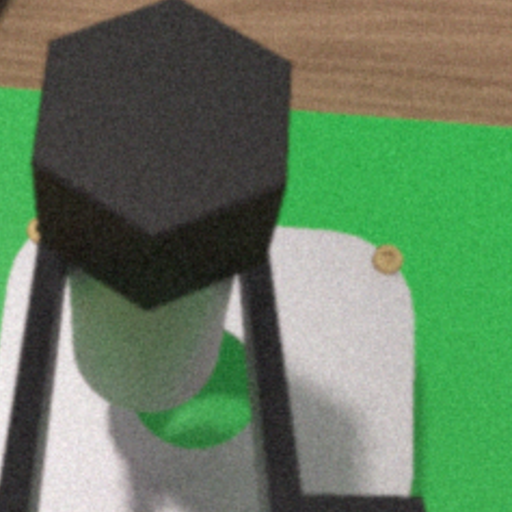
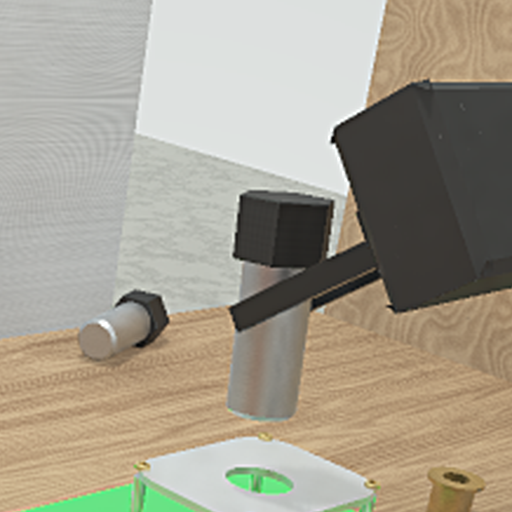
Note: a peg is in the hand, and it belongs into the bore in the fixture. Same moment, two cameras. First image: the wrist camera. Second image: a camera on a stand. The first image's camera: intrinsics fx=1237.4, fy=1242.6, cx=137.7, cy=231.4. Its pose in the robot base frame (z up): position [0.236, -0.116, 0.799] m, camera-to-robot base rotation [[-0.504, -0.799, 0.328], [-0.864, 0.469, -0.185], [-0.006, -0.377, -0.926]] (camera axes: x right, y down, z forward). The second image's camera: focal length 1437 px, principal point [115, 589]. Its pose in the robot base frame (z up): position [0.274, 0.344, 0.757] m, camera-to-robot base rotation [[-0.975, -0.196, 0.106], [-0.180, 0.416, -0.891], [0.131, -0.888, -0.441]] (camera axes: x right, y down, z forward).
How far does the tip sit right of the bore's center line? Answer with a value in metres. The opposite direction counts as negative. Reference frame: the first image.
-0.0096
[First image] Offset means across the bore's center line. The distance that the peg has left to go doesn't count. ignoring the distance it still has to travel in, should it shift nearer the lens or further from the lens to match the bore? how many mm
further from the lens, 1.8 mm
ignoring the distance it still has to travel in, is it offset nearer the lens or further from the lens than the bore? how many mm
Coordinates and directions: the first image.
nearer the lens, 1.8 mm
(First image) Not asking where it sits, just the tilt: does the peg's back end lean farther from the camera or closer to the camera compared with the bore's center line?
Farther
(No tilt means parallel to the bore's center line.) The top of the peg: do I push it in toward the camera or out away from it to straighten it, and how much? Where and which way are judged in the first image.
In toward the camera, 5 degrees
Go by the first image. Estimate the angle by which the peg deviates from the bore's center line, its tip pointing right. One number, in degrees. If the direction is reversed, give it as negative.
-1
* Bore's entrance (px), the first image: [194, 383]
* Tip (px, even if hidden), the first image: [144, 346]
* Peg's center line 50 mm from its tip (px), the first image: [156, 209]
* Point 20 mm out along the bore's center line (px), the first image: [198, 354]
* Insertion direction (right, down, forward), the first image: [0.01, 0.38, 0.93]
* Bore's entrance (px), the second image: [259, 480]
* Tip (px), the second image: [260, 413]
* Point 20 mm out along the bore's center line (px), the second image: [269, 429]
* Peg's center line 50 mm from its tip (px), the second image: [278, 272]
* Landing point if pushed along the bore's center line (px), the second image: [246, 486]
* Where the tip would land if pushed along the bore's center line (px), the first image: [145, 389]
